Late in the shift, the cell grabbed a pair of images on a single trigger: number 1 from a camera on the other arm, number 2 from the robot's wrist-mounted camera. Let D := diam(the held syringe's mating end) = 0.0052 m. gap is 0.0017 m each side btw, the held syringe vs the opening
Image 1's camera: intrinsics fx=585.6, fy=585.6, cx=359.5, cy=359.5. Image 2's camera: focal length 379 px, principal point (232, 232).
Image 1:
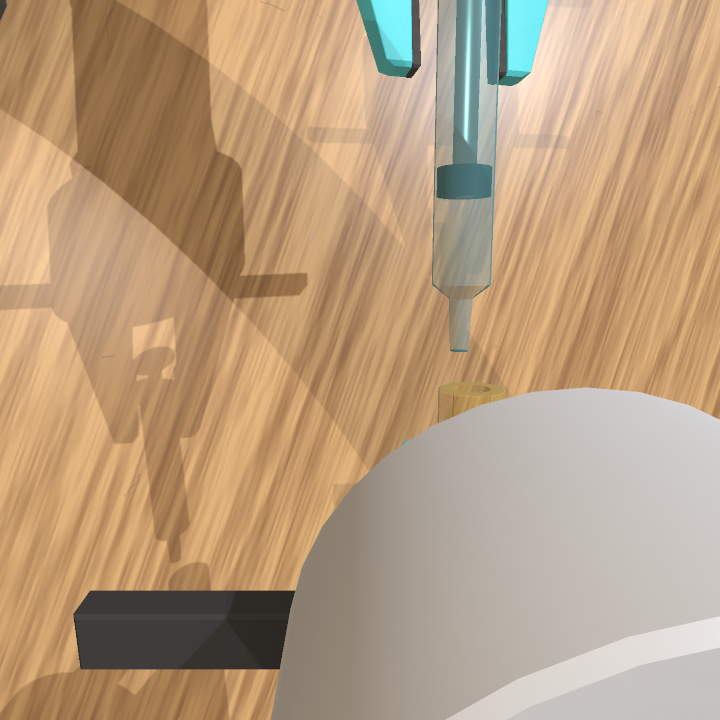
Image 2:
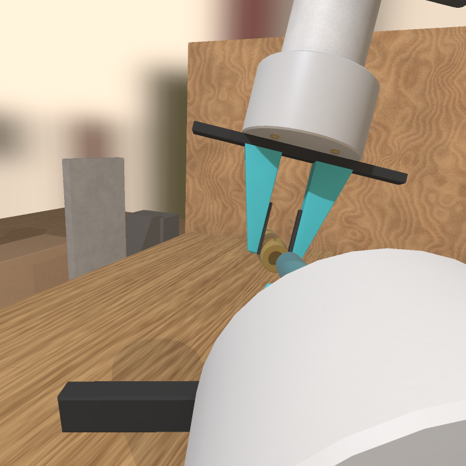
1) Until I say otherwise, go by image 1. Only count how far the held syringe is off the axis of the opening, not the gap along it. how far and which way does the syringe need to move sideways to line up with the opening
3.2 mm right
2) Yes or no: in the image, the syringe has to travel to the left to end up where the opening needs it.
No
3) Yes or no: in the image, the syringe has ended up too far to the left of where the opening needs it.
Yes
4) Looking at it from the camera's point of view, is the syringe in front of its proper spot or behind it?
front
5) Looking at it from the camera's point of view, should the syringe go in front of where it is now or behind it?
behind
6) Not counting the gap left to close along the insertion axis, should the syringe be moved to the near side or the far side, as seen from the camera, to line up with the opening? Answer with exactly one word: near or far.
far
